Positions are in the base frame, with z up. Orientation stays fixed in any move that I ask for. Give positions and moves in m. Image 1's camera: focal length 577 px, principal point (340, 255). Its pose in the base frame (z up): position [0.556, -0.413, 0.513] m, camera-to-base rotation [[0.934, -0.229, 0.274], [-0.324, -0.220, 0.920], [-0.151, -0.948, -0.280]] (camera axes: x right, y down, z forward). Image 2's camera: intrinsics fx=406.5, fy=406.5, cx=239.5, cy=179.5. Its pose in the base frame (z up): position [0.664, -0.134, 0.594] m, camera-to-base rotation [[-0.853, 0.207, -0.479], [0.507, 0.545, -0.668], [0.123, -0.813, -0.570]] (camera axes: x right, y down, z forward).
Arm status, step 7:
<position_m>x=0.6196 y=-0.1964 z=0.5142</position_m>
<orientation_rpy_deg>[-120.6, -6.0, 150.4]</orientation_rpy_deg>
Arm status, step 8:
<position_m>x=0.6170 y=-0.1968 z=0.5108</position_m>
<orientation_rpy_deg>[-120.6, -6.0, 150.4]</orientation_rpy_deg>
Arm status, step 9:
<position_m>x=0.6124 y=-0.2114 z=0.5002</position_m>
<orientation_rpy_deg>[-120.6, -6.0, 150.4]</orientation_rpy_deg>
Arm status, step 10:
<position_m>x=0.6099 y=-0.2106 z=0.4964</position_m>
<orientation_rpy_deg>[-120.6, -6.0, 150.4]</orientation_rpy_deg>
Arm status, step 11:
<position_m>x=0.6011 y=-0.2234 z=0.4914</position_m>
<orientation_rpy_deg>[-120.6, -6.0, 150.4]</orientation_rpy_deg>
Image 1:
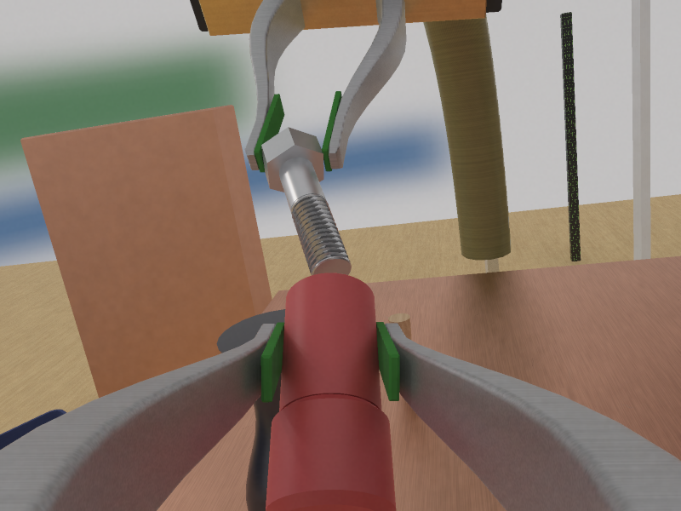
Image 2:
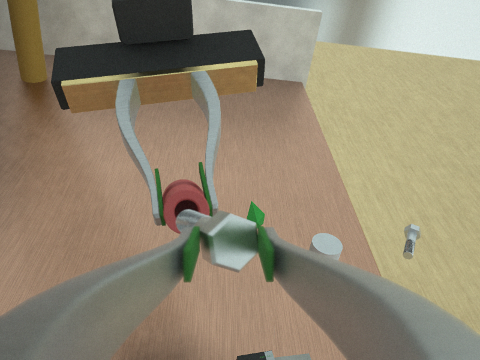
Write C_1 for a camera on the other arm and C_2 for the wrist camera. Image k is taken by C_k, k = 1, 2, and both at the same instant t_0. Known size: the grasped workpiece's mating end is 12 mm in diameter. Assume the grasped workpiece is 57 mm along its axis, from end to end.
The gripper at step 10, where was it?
x=0.6099 y=-0.2106 z=0.4964
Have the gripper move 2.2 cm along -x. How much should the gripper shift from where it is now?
x=-0.0220 y=0.0000 z=0.0000
